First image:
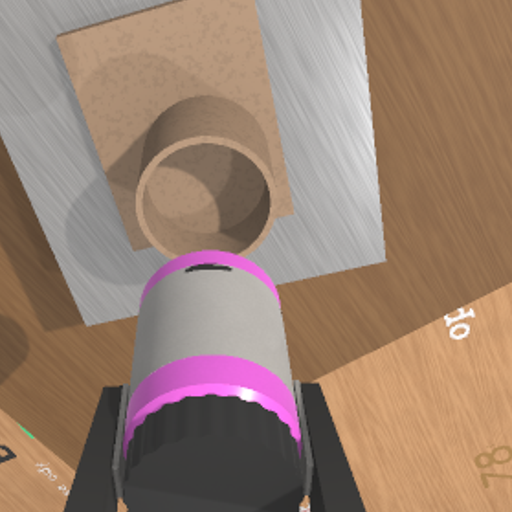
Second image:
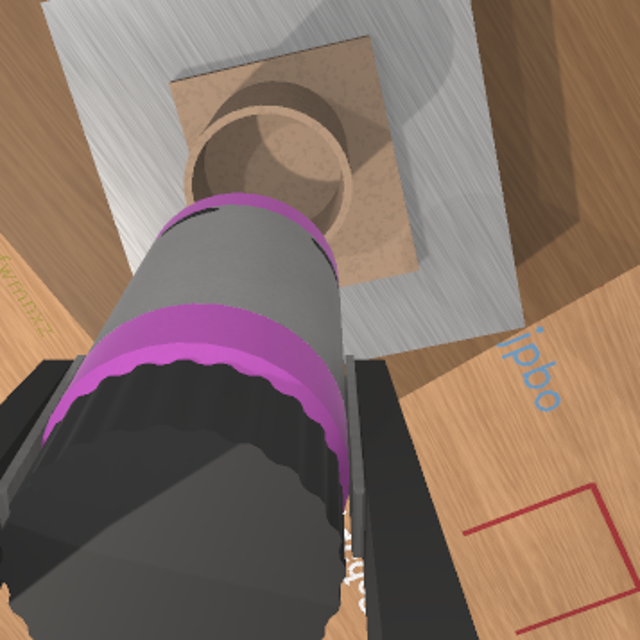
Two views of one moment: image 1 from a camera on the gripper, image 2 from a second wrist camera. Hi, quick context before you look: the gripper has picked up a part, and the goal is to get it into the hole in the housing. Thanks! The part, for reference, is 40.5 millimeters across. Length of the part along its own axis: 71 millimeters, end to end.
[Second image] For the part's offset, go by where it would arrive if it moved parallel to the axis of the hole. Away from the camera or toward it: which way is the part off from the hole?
toward
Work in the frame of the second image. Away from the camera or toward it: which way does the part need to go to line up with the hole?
away
